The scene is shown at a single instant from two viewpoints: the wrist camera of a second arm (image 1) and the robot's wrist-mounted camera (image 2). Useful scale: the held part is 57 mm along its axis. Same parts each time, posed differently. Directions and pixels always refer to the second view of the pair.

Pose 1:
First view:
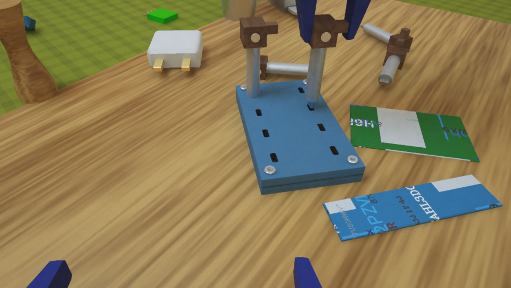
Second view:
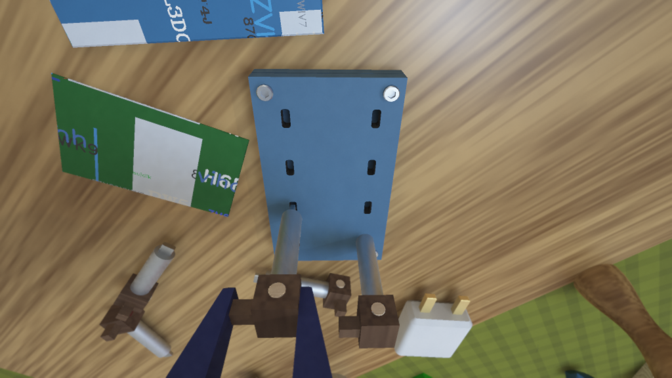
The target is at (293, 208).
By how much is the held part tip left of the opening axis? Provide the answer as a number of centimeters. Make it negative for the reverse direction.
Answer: 0.00
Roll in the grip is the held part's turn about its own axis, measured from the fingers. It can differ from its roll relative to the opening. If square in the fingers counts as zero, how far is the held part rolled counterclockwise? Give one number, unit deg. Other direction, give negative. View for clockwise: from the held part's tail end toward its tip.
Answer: 0
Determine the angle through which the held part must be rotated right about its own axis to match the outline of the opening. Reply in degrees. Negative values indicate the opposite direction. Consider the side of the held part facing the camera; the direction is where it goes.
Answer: 0
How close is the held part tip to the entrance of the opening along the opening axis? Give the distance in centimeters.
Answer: 0.14 cm

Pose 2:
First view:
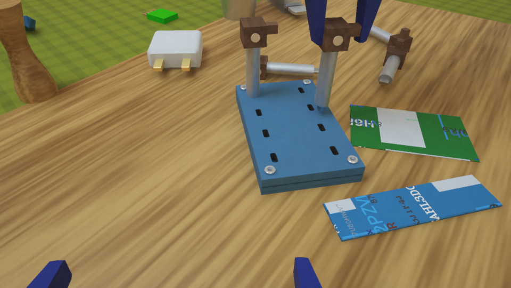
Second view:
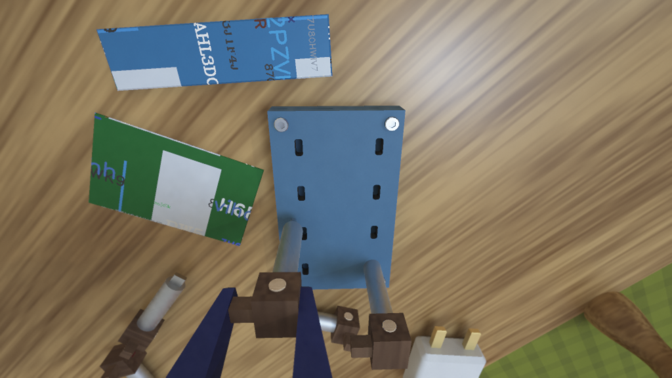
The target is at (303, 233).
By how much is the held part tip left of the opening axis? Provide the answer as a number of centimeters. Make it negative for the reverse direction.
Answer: 0.52
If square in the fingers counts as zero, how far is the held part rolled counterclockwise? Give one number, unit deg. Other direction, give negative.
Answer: 0
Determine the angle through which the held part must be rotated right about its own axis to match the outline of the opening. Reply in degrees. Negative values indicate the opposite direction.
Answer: -1
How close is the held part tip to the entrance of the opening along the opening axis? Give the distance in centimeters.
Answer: 0.19 cm

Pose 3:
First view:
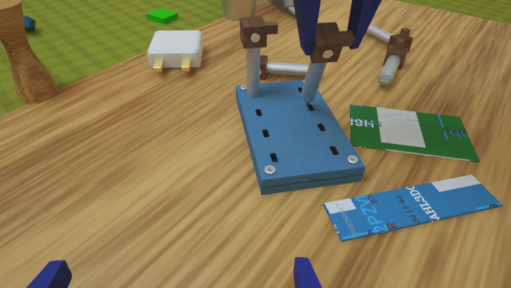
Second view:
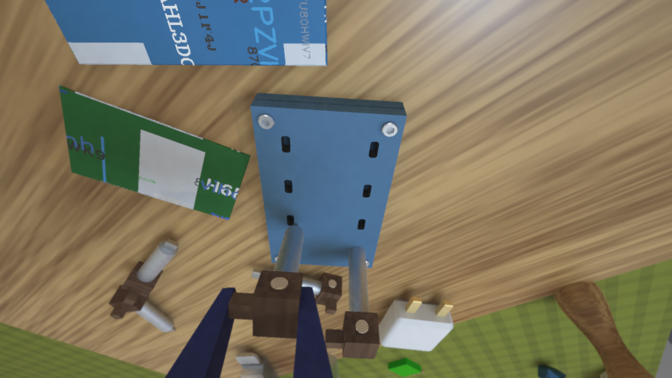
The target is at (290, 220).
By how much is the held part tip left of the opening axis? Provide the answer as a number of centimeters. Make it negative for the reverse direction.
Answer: -0.33
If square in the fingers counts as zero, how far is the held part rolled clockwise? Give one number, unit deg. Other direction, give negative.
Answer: 5
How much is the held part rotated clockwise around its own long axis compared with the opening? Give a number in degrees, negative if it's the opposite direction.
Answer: 2
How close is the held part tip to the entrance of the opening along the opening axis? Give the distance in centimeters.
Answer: 0.48 cm
